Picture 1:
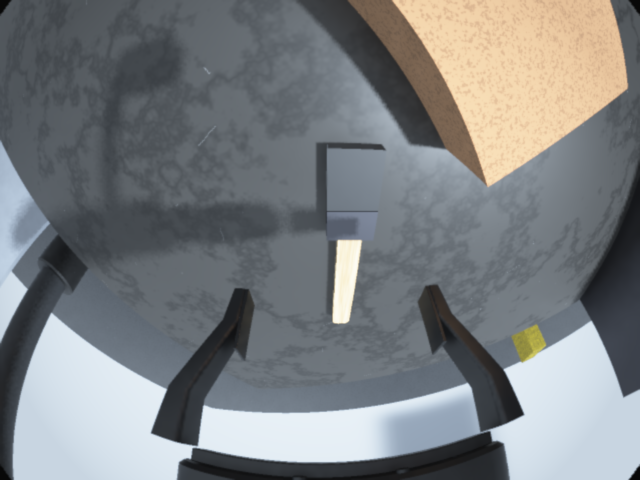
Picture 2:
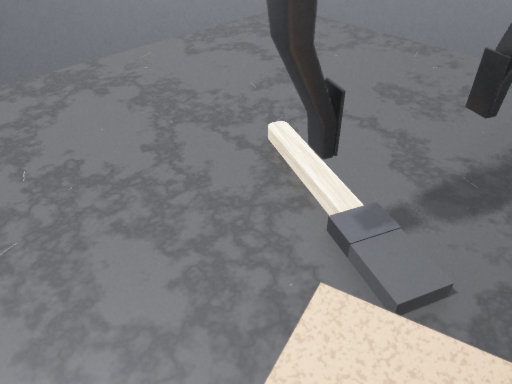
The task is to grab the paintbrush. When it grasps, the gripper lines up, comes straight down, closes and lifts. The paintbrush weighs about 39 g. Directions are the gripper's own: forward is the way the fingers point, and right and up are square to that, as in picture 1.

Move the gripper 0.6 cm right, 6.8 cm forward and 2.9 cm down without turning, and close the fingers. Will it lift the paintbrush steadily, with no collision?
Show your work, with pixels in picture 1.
Open fingertips: [281, 249] and [394, 248]
Their height above the table: 0.8 cm
Way in: clear.
The fingers overlap it by 0.4 cm from their tips.
Width at the pads: 1.7 cm
Once gripped, the pads press on it head-on.
Weight: about 39 g
Center of mass: [348, 245], 0.2 cm horizontally from the middle of where it's gripped
The pads can hold that.
Answer: Yes
